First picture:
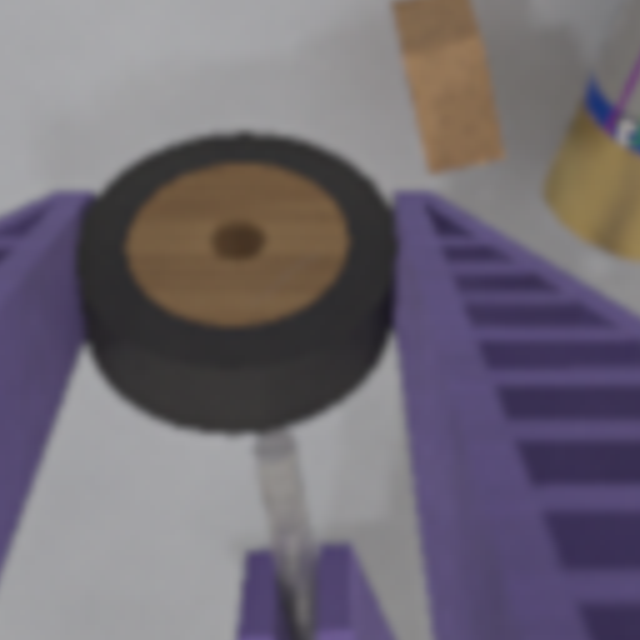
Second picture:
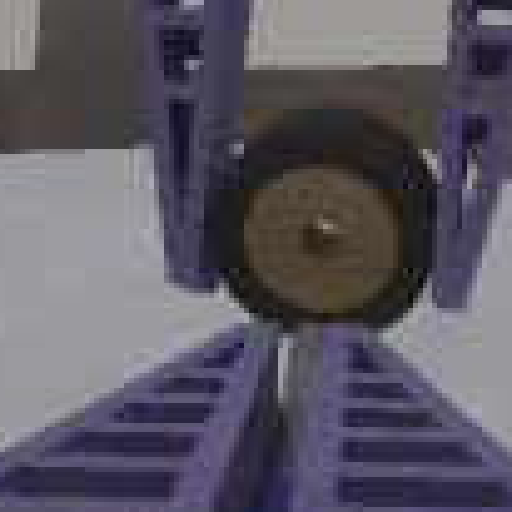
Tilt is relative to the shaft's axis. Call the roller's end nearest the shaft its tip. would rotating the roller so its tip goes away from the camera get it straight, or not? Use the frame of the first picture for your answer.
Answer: no
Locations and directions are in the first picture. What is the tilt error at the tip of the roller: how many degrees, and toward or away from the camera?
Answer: 6.0° away from the camera
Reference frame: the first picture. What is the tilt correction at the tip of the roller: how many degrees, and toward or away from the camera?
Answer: 6.0° toward the camera
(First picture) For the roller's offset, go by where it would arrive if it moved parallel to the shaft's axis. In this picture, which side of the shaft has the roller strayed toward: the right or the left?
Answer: It has strayed toward the left.
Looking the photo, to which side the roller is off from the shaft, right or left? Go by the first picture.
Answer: Left
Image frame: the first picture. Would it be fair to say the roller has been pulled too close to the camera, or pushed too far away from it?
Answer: pulled
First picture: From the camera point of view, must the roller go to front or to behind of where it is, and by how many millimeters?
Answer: To behind, 4.7 mm
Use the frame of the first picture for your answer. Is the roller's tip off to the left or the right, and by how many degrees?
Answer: The left, 5.6°
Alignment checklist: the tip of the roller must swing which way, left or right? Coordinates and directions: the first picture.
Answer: right
